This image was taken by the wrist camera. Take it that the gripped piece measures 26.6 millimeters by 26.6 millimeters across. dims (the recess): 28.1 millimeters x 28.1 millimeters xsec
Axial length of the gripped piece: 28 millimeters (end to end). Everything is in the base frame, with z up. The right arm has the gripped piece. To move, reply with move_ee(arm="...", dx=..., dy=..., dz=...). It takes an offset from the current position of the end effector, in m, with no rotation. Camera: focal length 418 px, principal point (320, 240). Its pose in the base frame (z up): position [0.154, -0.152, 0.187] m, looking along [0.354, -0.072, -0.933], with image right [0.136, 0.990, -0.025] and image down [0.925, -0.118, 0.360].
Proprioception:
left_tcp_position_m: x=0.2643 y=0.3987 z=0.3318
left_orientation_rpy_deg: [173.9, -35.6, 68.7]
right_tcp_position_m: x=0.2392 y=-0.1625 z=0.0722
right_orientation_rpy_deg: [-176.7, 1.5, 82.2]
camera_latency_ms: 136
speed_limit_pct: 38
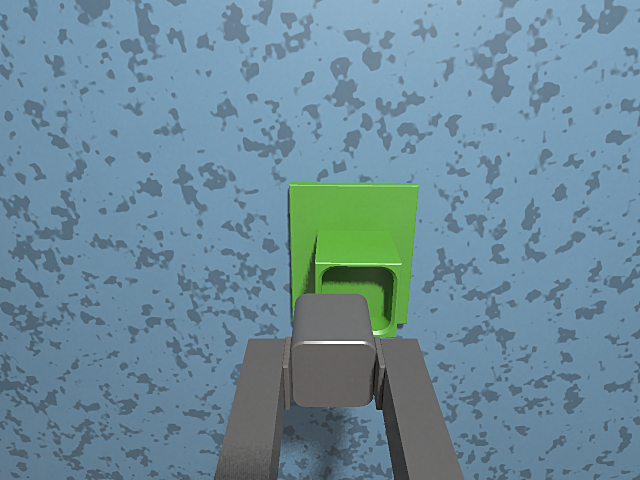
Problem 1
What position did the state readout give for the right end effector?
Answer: x=0.2392 y=-0.1625 z=0.0722
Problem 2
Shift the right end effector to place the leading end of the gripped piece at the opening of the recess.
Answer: move_ee(arm="right", dx=-0.0025, dy=0.0107, dz=-0.0094)
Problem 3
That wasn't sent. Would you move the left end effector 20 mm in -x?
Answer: move_ee(arm="left", dx=-0.0200, dy=0.0000, dz=0.0000)
